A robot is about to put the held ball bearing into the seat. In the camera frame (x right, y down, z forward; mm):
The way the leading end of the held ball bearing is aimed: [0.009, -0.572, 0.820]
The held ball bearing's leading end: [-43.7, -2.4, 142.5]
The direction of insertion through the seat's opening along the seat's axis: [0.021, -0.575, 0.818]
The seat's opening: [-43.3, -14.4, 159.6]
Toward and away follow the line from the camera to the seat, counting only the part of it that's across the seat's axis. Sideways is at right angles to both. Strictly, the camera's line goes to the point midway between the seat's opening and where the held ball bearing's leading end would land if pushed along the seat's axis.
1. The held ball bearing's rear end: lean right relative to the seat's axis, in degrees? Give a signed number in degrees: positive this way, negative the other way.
0
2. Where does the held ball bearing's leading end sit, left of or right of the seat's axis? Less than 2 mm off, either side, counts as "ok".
ok
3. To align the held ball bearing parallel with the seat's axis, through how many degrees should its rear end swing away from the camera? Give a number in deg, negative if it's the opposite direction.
1
